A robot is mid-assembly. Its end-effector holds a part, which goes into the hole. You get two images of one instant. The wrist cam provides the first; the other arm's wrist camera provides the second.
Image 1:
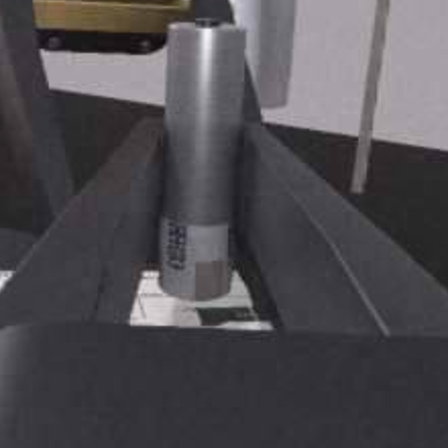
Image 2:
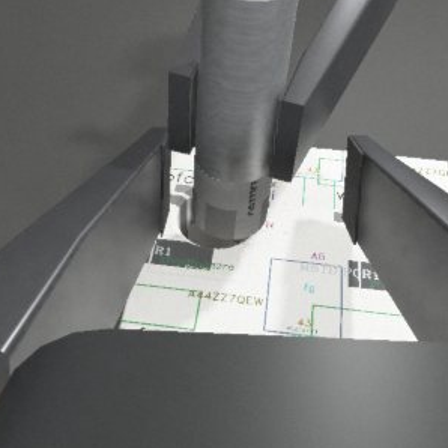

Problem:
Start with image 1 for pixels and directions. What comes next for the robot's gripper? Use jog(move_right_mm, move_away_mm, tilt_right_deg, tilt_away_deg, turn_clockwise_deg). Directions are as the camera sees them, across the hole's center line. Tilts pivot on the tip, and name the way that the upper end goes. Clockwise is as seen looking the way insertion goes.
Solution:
jog(6.2, -7.2, 2, 0, 0)

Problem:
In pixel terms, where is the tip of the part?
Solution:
(194, 286)

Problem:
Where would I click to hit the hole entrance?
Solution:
(214, 342)

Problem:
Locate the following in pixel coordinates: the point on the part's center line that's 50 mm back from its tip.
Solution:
(204, 89)

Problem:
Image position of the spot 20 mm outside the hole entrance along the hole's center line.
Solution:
(222, 265)

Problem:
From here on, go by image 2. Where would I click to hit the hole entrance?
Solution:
(216, 214)

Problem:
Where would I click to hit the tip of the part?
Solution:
(229, 212)

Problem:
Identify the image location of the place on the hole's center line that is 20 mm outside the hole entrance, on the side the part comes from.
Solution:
(218, 158)

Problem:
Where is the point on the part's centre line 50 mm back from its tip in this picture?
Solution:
(245, 40)

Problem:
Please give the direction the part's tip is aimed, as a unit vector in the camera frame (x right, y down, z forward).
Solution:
[-0.06, 0.75, 0.66]

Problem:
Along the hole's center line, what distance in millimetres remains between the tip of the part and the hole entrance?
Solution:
10.7 mm

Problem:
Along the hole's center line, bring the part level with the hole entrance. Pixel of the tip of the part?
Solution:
(228, 241)

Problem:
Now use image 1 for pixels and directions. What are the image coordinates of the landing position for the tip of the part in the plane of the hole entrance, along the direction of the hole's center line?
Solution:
(190, 325)

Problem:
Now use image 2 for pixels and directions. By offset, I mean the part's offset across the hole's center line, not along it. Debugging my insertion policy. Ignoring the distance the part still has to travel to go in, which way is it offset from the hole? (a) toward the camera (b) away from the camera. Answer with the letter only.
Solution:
a
